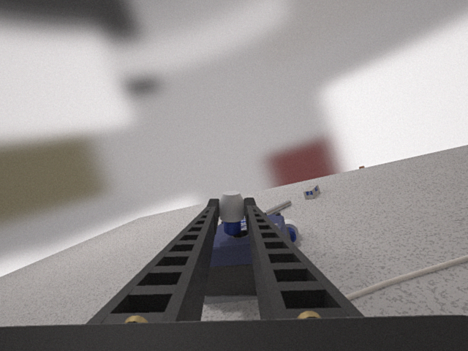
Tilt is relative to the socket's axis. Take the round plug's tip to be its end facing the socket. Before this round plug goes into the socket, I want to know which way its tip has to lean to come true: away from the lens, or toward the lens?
Toward the lens

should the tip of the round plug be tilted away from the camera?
no

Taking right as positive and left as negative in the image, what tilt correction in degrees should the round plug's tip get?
11°

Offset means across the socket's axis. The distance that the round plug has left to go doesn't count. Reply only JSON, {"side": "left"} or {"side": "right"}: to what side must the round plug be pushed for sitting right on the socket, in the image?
{"side": "right"}

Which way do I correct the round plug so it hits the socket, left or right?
right
